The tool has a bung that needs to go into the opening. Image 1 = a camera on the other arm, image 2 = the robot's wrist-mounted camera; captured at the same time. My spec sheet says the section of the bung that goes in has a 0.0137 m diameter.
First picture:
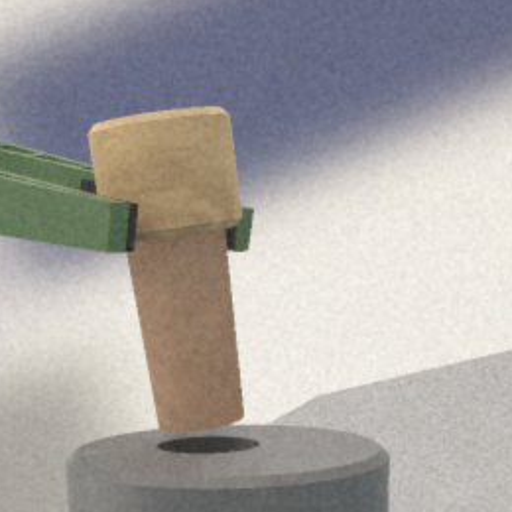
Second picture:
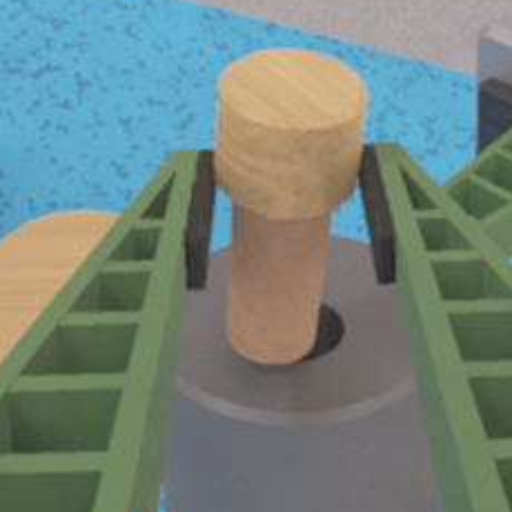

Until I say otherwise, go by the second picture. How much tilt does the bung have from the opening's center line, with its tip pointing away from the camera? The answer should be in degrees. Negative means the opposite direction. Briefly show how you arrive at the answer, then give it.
Tip at [270, 332]
30 mm back along its center line: [287, 157]
If it were straight, that would be at [262, 149]
The difference has a component of 7.0 px nearer to the camera
At about 3.86 px/mm, that's 7.0 / 3.86 = 1.8 mm
Its back end leans asin(1.8 / 30) = 3° that way, so its tip points further from the camera
Answer: +3
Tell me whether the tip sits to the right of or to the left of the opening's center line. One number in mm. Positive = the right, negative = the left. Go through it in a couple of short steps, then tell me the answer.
Tip at [270, 332], opening at [294, 328]
Gap along the axis ≈ 2.5 mm
Pushed straight in, it lands at [271, 347]
Its miss has a component of 24.1 px to the left
Scale that way ≈ 6.91 px/mm
Offset = 24.1 / 6.91 = 3.5 mm
Answer: -3.5
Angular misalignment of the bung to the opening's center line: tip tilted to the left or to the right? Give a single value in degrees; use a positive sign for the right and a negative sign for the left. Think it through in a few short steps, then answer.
Tip at [270, 332]
30 mm back along its center line: [287, 157]
If it were straight, that would be at [262, 149]
The difference has a component of 24.1 px to the right
At about 7.56 px/mm, that's 24.1 / 7.56 = 3.2 mm
Its back end leans asin(3.2 / 30) = 6° that way, so its tip points to the left
Answer: -6
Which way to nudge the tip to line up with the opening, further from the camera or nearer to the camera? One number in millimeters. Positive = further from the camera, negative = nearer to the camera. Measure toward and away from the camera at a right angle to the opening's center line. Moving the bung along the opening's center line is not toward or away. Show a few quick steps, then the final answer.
The second picture: tip at [270, 332], opening at [294, 328]
The first picture: tip at [201, 421], opening at [208, 444]
Let g be the gap along the axis, d the offset away from the second picture's camera, and s the offset to the right in the second picture
s ≈ -3.5 mm
In the second picture it looks -0.5 mm out along the axis: 0.78 g + 0.62 d + 0.01 s = -0.5
In the first picture it looks 3.3 mm out along the axis: 0.99 g - 0.1 d - 0.13 s = 3.3
Solving: g = 2.5 mm, d = -3.9 mm
Answer: +3.9
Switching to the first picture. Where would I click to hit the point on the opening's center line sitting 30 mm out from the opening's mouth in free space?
[202, 222]
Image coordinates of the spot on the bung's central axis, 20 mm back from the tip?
[181, 281]
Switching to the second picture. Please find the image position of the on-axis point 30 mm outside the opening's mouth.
[288, 150]
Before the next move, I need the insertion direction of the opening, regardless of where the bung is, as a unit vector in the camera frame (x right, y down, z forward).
[0.04, 0.92, 0.39]
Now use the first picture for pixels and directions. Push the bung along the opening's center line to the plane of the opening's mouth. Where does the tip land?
[202, 438]
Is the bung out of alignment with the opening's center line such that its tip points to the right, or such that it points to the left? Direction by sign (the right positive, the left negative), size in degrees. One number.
+7
